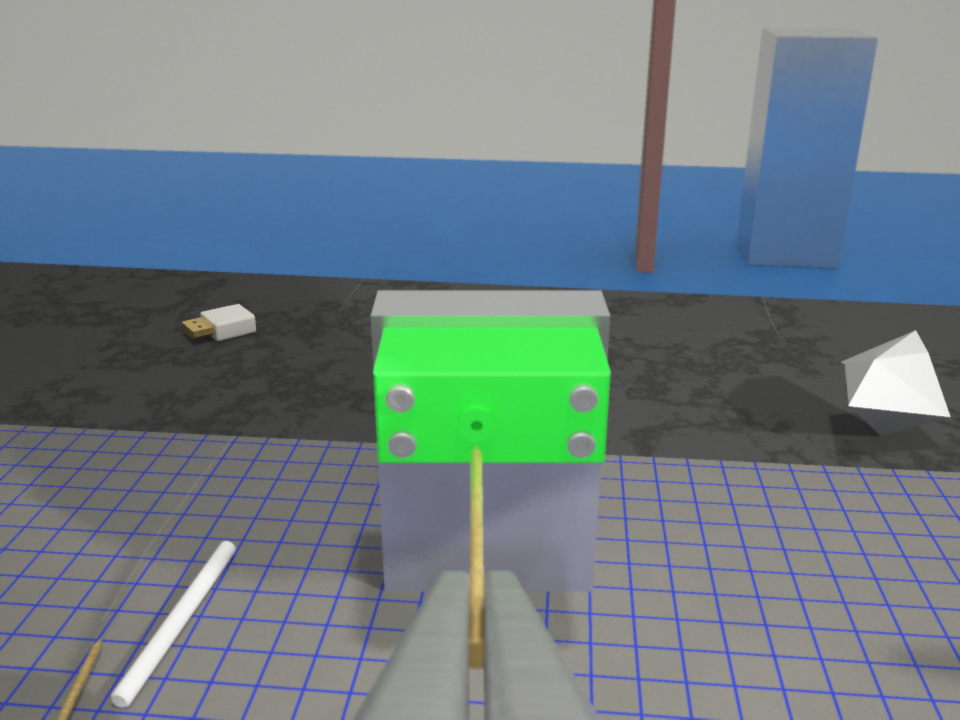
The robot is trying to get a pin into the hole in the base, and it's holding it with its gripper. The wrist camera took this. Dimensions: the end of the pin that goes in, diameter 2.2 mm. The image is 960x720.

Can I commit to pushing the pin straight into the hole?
Yes. It's lined up and straight, so push it straight in.
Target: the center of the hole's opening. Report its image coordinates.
(476, 425)
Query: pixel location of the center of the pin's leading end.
(476, 446)
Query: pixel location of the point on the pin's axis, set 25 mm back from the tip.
(476, 516)
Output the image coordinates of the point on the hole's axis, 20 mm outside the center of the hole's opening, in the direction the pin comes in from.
(476, 476)
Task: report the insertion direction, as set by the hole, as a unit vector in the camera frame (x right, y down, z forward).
[0.00, -0.41, 0.91]
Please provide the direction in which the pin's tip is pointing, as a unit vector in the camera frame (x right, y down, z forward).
[0.00, -0.41, 0.91]
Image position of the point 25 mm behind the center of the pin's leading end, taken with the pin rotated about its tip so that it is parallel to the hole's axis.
(476, 516)
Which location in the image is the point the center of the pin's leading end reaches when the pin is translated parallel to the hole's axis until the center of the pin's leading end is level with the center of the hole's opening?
(476, 425)
